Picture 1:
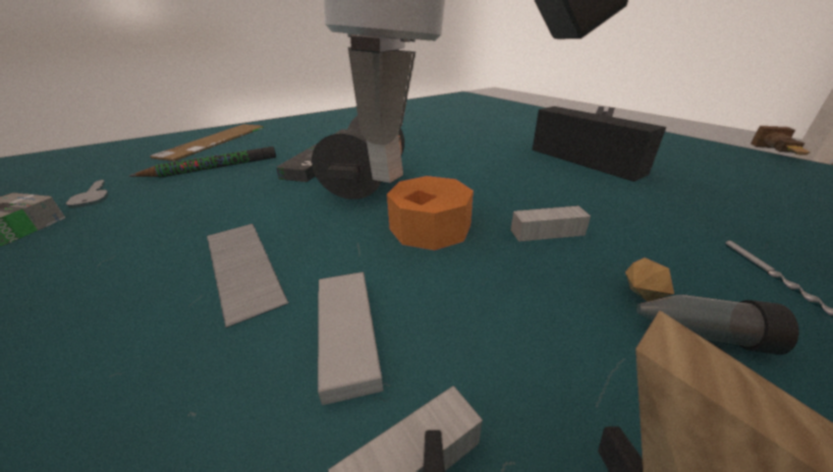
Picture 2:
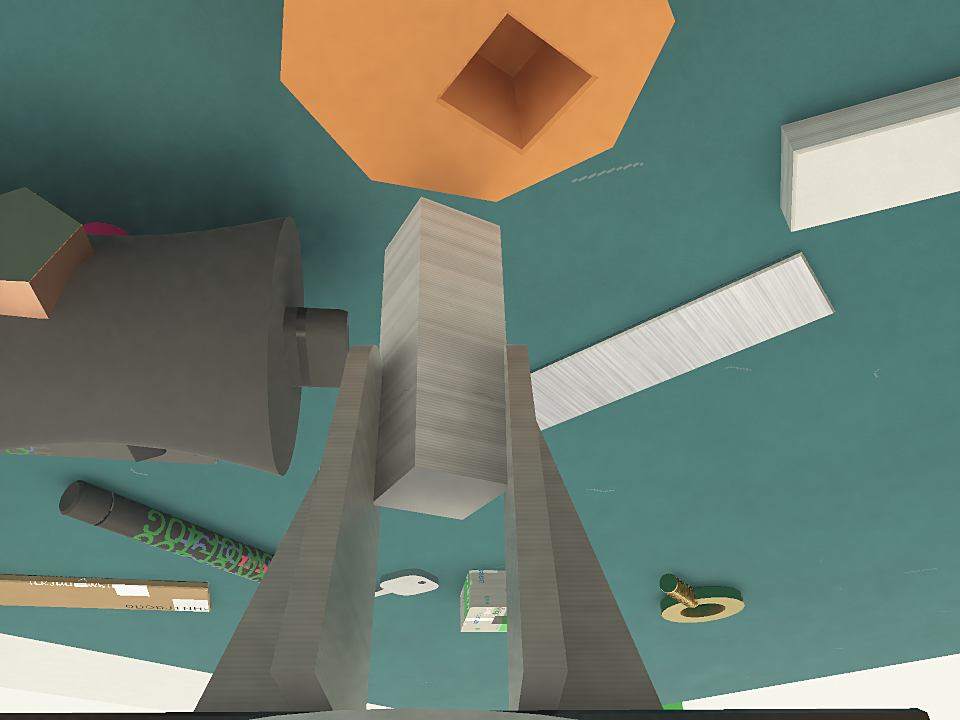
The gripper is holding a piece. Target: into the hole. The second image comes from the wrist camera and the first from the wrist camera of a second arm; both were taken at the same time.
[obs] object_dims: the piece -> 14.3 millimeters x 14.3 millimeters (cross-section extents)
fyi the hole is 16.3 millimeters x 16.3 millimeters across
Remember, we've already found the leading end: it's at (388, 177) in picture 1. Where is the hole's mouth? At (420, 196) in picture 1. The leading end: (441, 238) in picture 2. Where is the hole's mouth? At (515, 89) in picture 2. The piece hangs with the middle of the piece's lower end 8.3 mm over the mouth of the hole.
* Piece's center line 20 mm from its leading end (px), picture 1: (383, 147)
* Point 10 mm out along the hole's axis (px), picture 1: (419, 182)
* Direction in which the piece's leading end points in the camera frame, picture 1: [0.09, 0.85, 0.51]
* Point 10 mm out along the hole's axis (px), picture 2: (520, 131)
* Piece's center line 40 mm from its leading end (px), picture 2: (440, 457)
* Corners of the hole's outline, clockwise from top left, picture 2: (507, 15), (592, 78), (522, 151), (439, 100)
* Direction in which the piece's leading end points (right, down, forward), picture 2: [-0.03, -0.85, 0.53]
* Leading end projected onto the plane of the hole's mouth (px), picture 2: (440, 204)
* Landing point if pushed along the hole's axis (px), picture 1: (388, 188)
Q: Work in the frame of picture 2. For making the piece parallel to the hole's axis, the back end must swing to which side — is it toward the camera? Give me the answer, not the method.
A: Yes
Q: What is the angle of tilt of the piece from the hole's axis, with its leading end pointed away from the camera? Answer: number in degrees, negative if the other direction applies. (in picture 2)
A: -4
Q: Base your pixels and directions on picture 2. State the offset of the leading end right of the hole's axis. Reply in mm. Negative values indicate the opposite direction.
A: -13.1
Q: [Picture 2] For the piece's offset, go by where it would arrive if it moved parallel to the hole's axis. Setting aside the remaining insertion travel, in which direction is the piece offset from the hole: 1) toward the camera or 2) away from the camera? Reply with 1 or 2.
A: 2
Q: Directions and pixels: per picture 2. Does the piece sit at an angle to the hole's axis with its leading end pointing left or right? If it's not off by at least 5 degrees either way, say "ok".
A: ok
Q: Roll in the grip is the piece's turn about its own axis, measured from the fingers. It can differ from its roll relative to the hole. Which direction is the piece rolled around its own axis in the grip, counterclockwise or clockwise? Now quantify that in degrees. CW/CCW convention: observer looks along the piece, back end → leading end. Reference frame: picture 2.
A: Clockwise, 29 degrees
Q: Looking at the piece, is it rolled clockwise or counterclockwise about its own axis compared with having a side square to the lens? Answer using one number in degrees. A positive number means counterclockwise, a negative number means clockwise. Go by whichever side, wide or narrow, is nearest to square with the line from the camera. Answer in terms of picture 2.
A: -27
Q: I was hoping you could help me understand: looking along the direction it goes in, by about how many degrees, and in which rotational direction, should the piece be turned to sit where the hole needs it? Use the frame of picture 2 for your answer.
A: 8° clockwise
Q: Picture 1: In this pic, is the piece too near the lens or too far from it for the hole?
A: Too far
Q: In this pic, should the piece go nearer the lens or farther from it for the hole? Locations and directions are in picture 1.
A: Nearer
